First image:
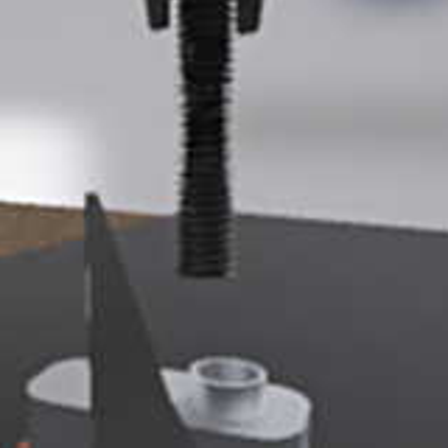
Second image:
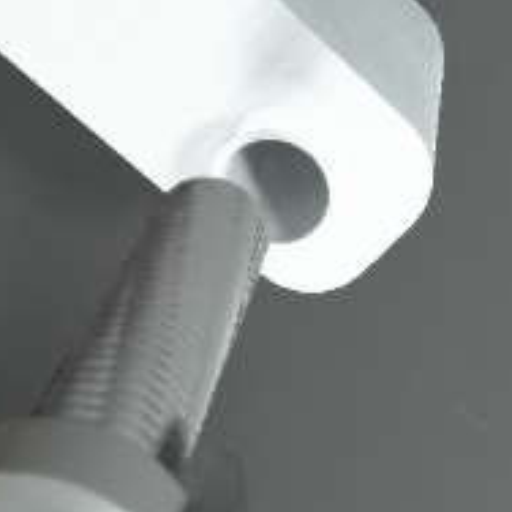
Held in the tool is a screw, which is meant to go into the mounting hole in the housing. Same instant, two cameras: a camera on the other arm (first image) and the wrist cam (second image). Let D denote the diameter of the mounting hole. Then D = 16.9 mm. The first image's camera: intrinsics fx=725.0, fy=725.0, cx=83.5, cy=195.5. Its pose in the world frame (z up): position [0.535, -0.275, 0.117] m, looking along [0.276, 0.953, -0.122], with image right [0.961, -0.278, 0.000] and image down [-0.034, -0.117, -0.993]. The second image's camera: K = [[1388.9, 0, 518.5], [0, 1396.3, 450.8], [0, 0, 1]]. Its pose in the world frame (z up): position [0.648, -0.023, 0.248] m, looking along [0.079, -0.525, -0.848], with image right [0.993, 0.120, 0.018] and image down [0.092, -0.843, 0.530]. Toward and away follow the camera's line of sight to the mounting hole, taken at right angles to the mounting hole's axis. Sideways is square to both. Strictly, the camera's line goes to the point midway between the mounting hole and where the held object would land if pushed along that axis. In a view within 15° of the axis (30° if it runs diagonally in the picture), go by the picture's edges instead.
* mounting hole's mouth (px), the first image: [227, 371]
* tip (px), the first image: [205, 276]
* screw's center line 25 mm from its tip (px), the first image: [205, 183]
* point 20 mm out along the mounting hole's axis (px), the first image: [229, 299]
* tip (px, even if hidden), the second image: [211, 230]
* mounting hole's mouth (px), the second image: [274, 192]
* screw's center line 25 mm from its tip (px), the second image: [175, 306]
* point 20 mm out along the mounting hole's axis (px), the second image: [255, 245]
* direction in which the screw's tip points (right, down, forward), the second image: [-0.02, -0.50, 0.87]
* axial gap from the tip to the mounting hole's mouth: 25.7 mm
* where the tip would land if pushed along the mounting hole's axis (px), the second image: [240, 162]
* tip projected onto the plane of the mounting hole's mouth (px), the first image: [203, 368]
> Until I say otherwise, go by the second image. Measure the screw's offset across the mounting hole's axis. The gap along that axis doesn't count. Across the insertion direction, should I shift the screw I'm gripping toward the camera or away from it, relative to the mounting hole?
I should shift it away from the camera.
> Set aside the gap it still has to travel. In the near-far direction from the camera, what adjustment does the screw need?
Move it farther from the camera.
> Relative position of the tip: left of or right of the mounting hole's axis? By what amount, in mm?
6.2 mm left
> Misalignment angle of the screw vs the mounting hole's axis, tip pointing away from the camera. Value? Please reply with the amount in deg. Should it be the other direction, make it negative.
1.8
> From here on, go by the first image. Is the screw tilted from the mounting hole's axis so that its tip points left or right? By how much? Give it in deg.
1.2° right
